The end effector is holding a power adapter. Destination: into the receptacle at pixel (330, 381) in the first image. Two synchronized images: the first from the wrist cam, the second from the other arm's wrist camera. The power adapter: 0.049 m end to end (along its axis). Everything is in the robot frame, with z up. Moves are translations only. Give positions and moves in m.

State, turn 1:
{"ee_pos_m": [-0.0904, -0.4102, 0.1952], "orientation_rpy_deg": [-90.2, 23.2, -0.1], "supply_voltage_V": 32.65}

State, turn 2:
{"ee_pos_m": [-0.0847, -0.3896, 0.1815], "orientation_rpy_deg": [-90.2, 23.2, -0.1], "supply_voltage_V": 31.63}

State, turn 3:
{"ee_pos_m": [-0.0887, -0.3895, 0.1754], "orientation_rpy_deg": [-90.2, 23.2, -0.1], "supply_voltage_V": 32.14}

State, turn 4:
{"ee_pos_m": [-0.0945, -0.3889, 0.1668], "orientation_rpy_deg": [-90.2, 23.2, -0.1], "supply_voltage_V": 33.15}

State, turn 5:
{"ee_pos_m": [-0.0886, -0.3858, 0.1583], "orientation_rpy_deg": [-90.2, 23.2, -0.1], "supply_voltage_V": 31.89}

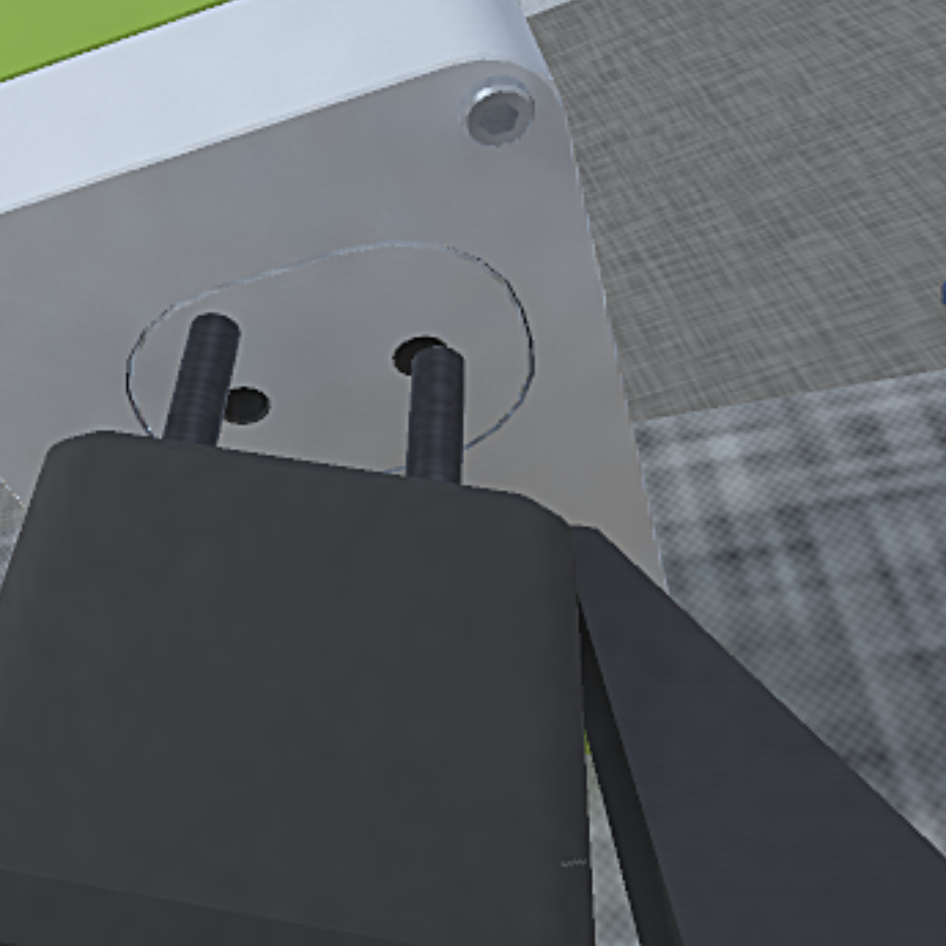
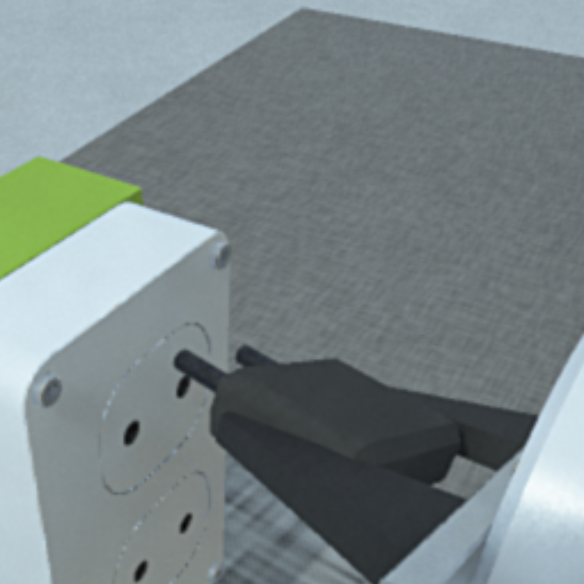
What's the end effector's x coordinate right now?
-0.0886 m

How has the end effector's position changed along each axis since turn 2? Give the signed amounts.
[-0.0039, 0.0038, -0.0232]
